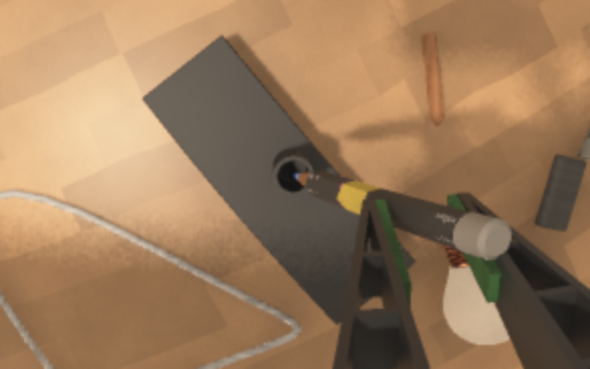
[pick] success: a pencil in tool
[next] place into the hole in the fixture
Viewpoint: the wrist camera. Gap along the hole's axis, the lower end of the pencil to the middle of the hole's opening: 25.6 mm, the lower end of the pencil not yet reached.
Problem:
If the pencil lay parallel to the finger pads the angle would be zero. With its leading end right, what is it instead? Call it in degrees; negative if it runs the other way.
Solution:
-22
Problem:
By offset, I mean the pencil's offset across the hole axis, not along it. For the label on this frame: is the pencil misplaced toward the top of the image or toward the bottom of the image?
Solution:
Top
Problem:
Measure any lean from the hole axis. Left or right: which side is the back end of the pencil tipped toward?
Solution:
Right
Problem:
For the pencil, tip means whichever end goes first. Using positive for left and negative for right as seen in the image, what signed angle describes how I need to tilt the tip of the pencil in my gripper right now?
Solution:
-20°
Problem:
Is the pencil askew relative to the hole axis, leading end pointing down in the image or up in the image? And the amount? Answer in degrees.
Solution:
1° up
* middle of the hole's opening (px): [293, 176]
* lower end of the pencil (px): [295, 175]
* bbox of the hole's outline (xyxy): [277, 160, 310, 192]
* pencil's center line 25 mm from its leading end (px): [329, 187]
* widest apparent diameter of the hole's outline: 33 px
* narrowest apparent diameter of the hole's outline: 32 px
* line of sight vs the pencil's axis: 23°
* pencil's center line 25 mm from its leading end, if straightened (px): [299, 187]
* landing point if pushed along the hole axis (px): [293, 165]
